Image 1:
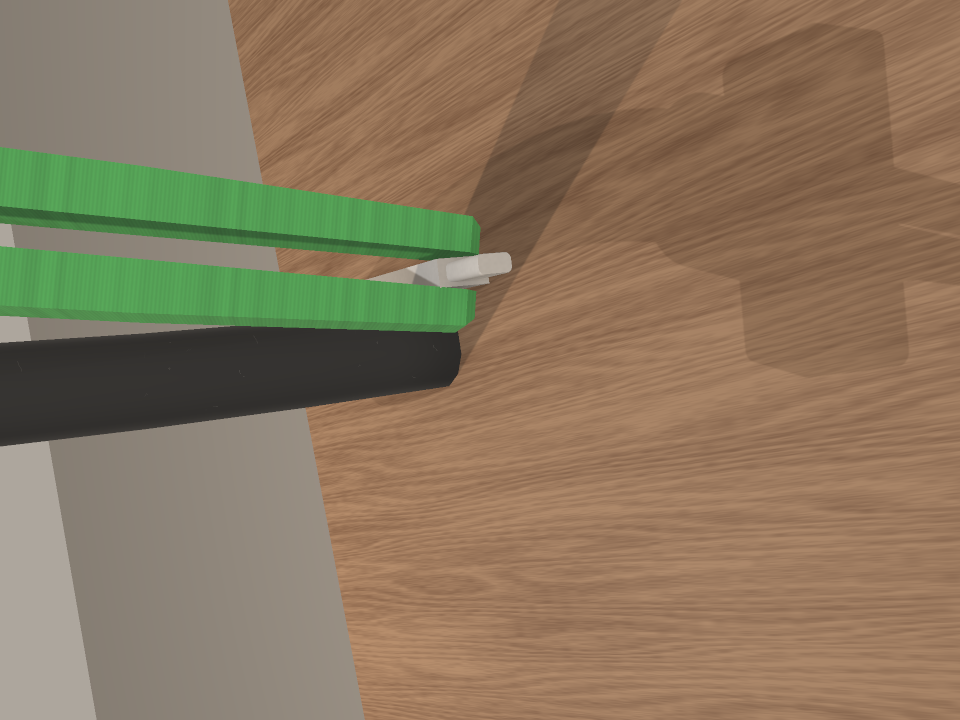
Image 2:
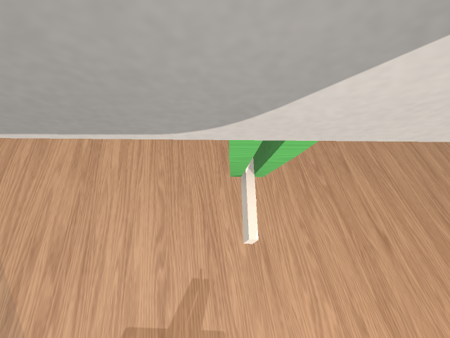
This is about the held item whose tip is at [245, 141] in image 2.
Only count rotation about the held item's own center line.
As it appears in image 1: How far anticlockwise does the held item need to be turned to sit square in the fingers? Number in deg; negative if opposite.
-11.9
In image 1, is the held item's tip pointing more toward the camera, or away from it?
Toward
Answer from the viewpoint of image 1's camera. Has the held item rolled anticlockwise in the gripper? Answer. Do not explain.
Yes
